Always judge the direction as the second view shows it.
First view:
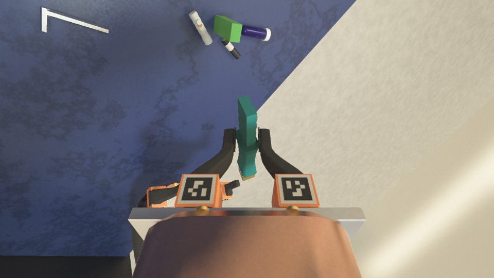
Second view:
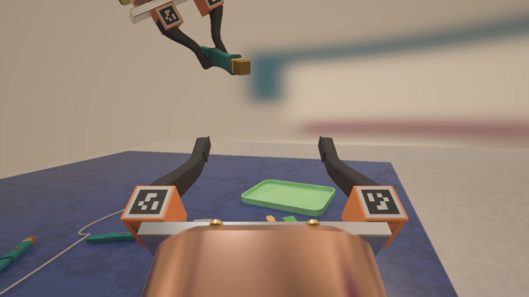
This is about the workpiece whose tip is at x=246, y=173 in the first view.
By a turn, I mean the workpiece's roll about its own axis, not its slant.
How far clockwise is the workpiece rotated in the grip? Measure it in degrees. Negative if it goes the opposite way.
+21

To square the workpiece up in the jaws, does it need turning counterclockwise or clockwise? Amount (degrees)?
21 degrees counterclockwise
